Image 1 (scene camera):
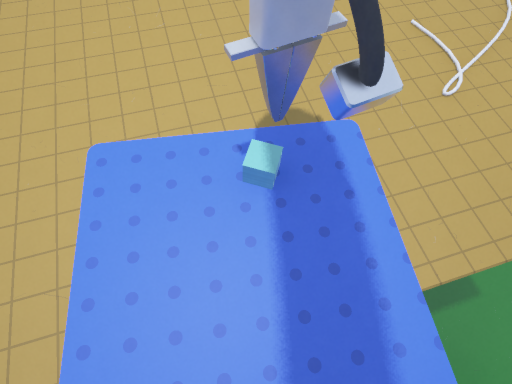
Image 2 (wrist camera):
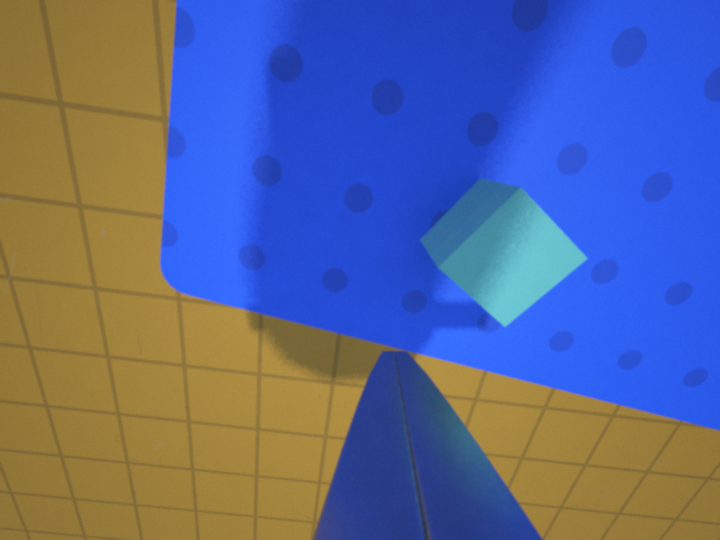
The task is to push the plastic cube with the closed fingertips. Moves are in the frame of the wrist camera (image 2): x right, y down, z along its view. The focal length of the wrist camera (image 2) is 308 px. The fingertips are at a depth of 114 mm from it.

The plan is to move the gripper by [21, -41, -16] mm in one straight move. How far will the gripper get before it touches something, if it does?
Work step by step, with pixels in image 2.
Path of the gripper's tip: [393, 360] to [464, 247]
Height above the table: 28 mm to 28 mm
After 31 mm, a finger hits the plastic cube at [456, 283].
Answer: About 31 mm

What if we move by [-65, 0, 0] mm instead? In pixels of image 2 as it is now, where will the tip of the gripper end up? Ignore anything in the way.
[218, 360]

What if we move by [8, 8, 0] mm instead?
[416, 381]
